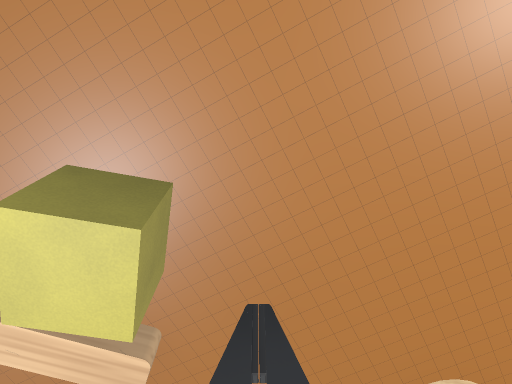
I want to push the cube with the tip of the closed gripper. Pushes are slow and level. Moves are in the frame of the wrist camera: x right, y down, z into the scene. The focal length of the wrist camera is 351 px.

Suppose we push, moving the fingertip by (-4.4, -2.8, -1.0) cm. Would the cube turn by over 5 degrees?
No.

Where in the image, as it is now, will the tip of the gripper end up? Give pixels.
(136, 240)
